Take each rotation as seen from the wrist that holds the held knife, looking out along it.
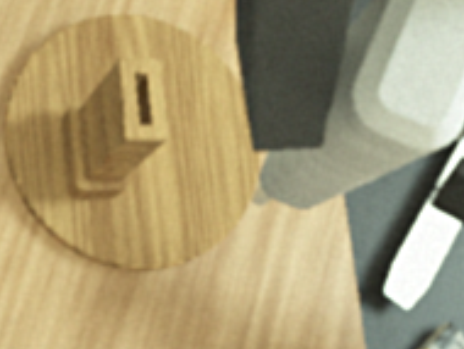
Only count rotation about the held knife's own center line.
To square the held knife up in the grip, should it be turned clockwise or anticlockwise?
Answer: anticlockwise
